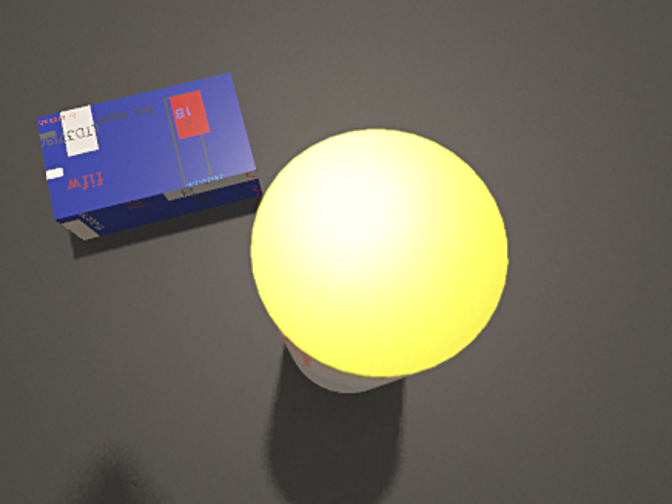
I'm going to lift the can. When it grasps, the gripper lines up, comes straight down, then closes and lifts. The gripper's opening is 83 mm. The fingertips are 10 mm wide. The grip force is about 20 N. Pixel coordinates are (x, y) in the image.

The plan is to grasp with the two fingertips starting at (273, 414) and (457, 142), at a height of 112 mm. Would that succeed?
Yes.
